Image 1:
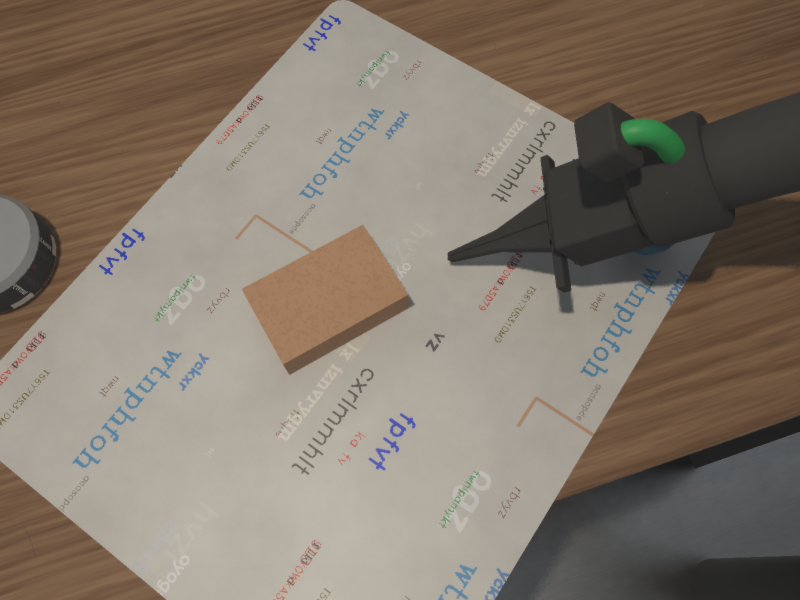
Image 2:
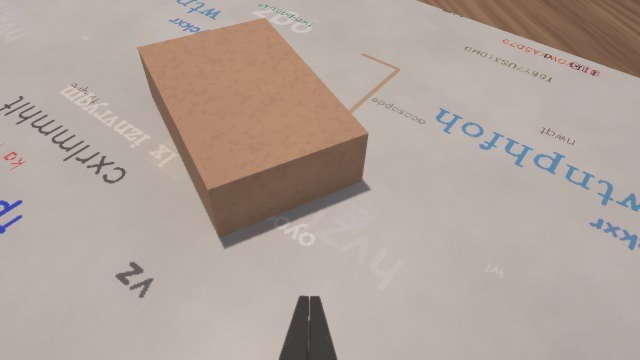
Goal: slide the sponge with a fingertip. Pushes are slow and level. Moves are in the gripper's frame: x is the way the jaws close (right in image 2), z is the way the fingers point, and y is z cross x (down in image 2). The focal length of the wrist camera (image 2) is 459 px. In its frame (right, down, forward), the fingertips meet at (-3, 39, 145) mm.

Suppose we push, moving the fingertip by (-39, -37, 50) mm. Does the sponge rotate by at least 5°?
Yes.
